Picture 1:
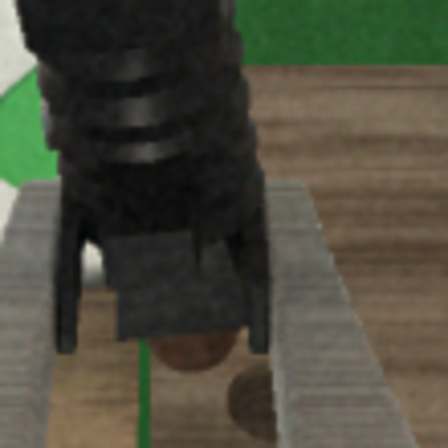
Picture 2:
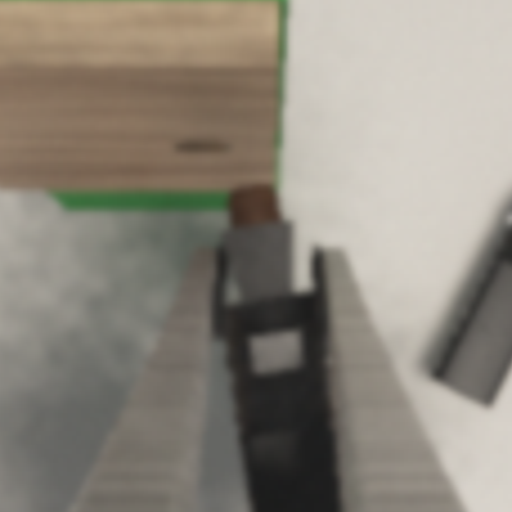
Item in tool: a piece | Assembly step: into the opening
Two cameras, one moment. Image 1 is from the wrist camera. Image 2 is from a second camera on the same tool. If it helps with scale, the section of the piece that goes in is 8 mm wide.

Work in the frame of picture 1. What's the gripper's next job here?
Swing the piece's tail end 9.0 degrees right and 6.0 degrees towards the camera, pivoting on its tip. Move the piece 7.2 mm right and 0.8 mm towards the camera. Then push it straight in.

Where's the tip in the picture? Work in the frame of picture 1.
(195, 346)

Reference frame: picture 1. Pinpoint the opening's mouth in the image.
(279, 400)

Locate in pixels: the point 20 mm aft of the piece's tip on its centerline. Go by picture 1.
(159, 161)

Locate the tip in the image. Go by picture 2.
(251, 186)

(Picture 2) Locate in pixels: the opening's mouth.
(203, 147)

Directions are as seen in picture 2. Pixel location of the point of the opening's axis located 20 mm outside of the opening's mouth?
(202, 280)

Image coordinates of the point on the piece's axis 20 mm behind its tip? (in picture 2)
(271, 318)

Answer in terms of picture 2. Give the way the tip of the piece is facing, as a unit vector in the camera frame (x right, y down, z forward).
[-0.15, -0.99, -0.01]

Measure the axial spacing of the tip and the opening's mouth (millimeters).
5.7

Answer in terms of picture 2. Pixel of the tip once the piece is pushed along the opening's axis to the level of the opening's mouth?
(251, 148)

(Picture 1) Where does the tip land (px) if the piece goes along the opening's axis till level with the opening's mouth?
(195, 390)
